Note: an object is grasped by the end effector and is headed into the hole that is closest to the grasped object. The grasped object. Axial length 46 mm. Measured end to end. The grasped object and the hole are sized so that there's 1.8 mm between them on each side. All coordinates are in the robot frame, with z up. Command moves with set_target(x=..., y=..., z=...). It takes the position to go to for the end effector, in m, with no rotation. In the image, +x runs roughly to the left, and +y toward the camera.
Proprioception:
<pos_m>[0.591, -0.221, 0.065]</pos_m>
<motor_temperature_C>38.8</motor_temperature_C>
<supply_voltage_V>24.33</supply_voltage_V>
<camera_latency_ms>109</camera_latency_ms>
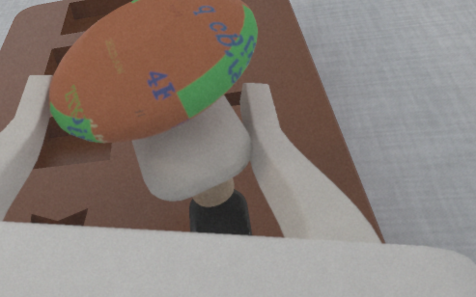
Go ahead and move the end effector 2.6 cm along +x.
set_target(x=0.617, y=-0.221, z=0.065)

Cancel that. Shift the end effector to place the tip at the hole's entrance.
set_target(x=0.589, y=-0.215, z=0.052)

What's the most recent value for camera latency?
109 ms
